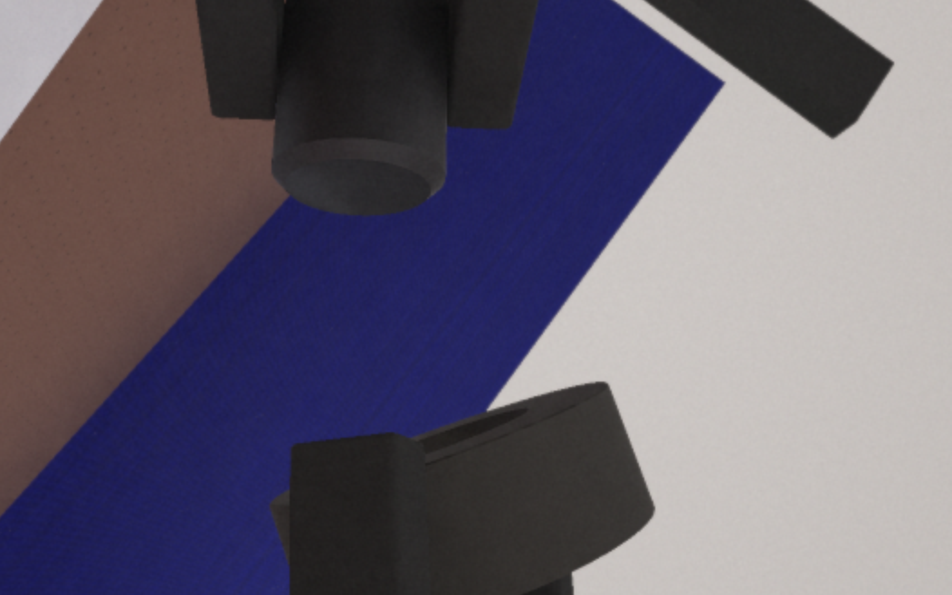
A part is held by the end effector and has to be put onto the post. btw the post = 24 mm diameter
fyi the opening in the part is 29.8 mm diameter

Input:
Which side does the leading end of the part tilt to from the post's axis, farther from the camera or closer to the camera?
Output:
closer
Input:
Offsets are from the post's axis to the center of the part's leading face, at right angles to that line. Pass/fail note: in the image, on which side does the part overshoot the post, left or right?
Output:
Right
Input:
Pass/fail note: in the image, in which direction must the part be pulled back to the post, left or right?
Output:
Left
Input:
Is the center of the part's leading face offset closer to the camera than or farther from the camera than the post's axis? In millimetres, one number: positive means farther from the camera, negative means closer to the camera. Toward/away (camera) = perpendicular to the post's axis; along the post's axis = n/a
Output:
31
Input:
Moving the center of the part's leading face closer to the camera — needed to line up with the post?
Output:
yes
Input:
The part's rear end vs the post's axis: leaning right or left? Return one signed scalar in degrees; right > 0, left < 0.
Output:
21.3
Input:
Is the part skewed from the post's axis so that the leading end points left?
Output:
yes
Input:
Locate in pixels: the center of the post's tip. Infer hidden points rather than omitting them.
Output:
(357, 189)
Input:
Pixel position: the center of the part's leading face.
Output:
(438, 440)
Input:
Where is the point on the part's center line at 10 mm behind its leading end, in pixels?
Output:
(460, 503)
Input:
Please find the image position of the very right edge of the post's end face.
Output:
(430, 191)
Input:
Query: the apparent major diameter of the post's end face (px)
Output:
146
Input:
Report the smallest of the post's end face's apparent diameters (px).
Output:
56
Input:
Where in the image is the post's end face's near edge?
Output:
(355, 159)
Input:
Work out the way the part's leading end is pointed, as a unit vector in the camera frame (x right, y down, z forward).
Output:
[-0.33, -0.93, 0.13]
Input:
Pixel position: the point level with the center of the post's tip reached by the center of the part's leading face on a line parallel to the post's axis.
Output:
(441, 264)
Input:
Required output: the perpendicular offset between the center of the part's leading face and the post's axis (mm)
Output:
34
